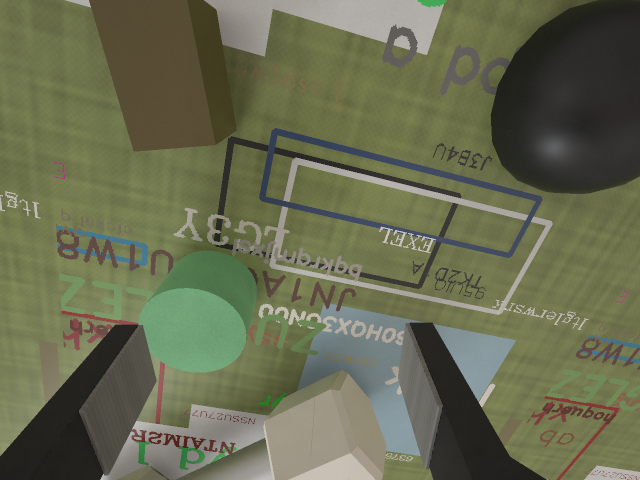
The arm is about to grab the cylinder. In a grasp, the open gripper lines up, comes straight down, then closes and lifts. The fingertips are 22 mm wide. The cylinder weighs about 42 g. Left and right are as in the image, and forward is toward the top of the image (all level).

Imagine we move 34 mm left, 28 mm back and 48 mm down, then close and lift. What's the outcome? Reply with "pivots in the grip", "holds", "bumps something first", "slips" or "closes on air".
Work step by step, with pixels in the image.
Open fingertips: (130, 327) and (296, 326)
Their height above the table: 17 mm
Way in: clear.
The fingers overlap it by 15 mm from their tips.
Width at the pads: 42 mm
Once gripped, the pads press on it head-on.
Weight: about 42 g
Center of mass: (203, 309), 9 mm horizontally from the middle of where it's gripped
The pads can hold that.
Answer: holds
